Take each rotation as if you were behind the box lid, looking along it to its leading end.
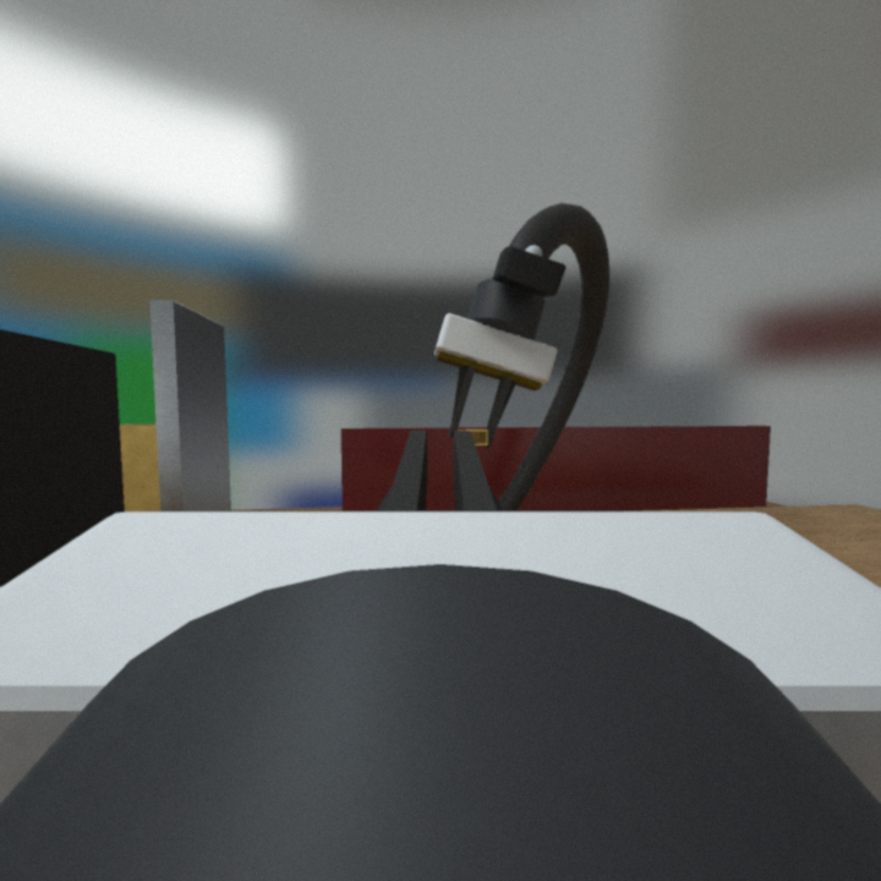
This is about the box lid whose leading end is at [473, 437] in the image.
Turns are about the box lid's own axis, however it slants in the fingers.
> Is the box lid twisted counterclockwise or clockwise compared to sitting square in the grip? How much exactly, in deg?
17 degrees clockwise
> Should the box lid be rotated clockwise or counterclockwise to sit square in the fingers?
Counterclockwise
